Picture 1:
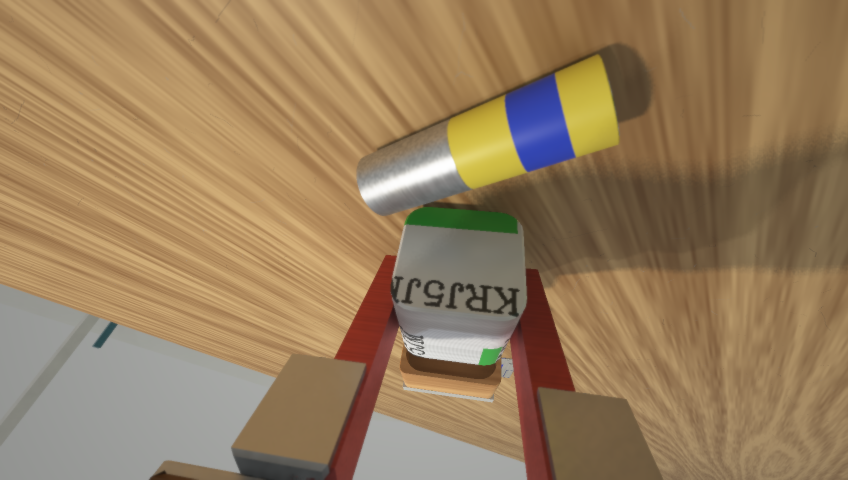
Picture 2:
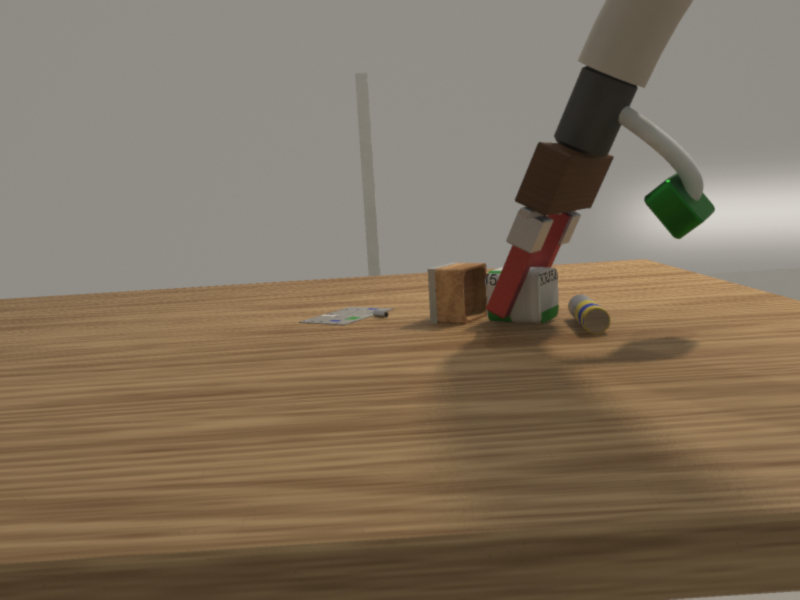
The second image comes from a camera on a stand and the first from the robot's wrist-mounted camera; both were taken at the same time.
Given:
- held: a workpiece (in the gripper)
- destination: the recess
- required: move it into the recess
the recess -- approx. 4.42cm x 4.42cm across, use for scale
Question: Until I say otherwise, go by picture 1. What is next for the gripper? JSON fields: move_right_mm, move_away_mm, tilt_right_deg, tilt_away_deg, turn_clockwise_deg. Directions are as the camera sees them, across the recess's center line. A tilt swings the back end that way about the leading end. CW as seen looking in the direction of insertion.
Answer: {"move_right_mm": -0.2, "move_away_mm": 0.0, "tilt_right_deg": 0, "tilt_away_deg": 0, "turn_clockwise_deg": 0}
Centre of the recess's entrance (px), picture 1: (453, 330)
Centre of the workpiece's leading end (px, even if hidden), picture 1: (455, 313)
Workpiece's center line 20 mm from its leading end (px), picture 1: (456, 293)
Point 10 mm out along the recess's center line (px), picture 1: (453, 322)
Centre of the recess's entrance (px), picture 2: (475, 292)
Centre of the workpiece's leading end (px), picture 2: (496, 293)
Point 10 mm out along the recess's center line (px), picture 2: (485, 293)
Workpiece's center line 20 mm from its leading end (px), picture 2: (517, 294)
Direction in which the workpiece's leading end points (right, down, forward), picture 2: [-0.84, -0.03, 0.54]
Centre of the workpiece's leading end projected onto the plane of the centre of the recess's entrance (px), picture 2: (475, 293)
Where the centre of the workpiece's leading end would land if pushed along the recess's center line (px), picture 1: (453, 330)
